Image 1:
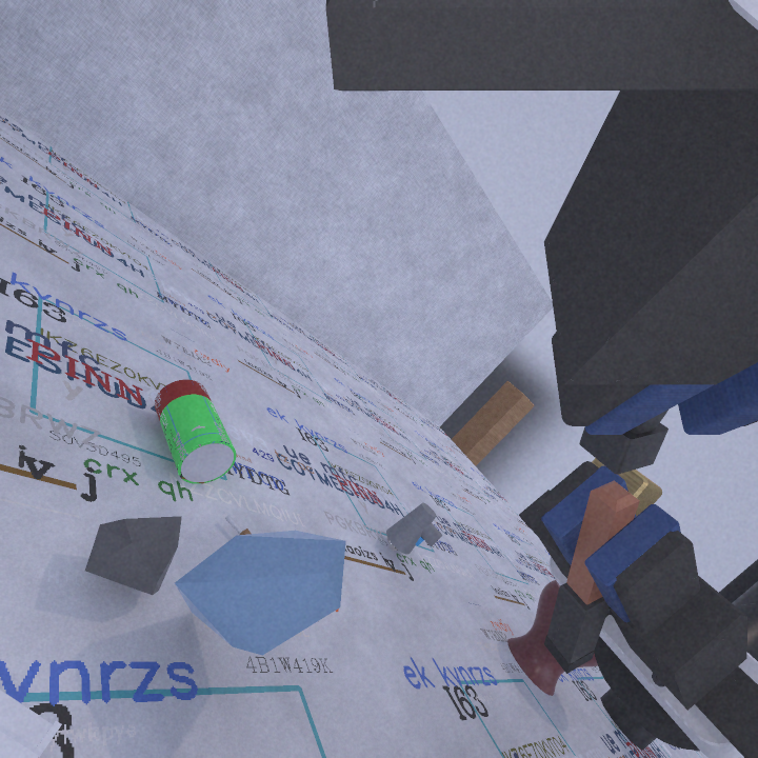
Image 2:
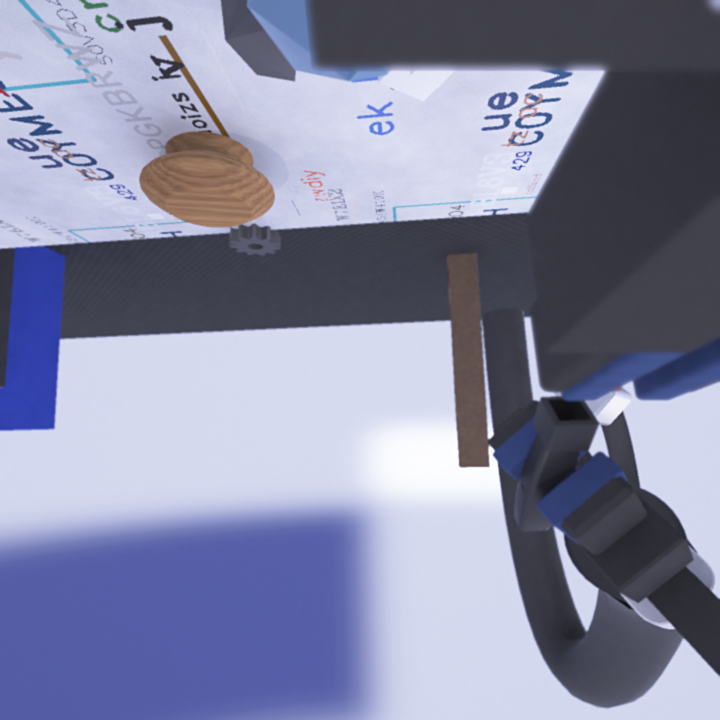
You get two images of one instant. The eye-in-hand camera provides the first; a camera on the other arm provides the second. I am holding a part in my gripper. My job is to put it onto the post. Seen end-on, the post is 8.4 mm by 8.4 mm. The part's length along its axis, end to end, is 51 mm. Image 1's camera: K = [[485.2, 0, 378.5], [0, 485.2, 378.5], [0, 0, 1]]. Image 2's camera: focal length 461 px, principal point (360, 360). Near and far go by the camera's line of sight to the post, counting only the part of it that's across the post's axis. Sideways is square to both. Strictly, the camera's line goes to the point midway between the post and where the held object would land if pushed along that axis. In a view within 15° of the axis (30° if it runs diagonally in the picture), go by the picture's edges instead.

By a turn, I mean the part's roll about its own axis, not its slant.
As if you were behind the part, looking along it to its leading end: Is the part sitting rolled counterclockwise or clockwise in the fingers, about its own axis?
counterclockwise

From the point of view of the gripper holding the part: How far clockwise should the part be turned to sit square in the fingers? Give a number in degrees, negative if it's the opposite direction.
23

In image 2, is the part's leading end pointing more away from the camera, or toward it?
toward
